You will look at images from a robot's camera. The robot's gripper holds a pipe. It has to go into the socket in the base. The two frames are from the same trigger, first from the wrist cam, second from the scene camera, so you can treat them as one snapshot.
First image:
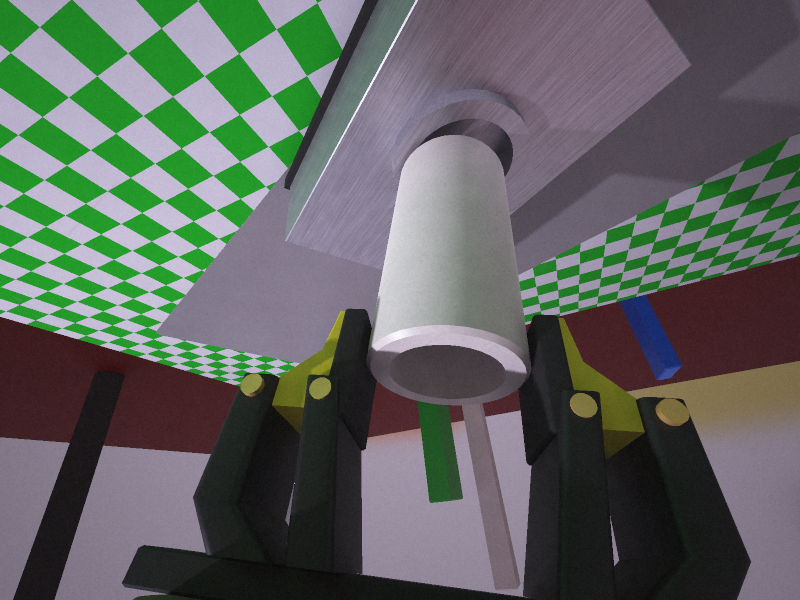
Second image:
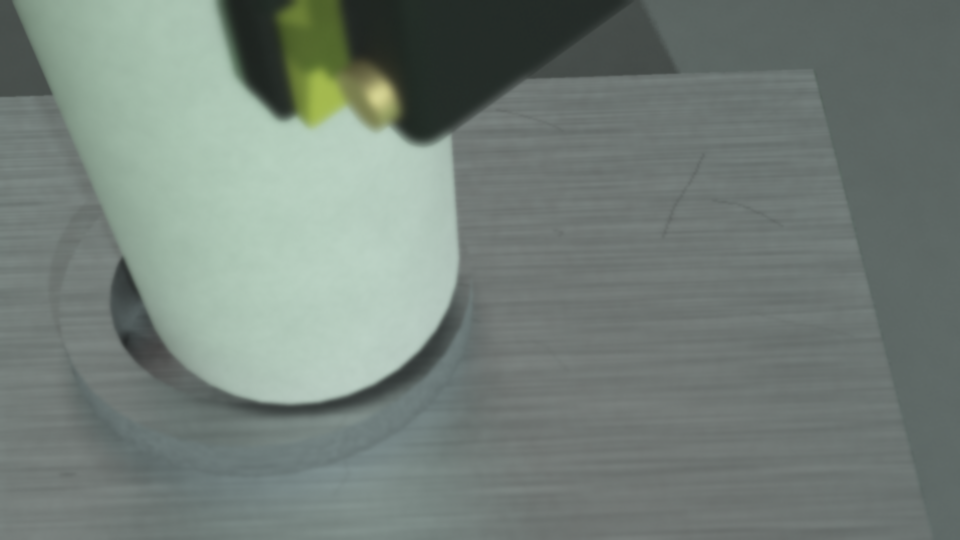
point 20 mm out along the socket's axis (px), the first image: (471,205)
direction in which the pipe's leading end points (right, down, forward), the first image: [0.11, -0.78, 0.62]
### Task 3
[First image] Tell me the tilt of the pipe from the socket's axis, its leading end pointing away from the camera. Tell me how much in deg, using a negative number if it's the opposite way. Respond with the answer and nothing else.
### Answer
+11
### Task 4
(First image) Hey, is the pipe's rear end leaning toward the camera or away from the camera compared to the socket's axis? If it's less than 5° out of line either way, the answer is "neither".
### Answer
toward
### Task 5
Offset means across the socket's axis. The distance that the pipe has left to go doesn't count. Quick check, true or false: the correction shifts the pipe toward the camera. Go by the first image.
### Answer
True
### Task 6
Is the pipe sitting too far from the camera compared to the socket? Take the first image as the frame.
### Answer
Yes
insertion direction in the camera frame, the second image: [0.02, 0.68, 0.73]
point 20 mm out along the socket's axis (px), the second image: (246,166)
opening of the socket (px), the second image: (266,281)
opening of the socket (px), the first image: (460,167)
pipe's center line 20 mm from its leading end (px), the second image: (279,172)
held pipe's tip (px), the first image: (450,185)
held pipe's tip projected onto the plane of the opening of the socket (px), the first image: (448,175)
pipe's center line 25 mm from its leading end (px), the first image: (449,228)
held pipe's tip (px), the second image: (300,258)
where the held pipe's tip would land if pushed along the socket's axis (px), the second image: (305,290)
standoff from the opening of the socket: 6 mm
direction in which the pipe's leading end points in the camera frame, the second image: [0.02, 0.48, 0.88]
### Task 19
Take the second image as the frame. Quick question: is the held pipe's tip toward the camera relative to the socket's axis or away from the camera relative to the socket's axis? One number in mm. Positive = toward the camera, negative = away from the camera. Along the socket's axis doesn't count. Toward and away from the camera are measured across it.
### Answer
+3
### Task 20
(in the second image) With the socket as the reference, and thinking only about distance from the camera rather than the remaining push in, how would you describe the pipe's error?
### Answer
Closer to the camera than the target
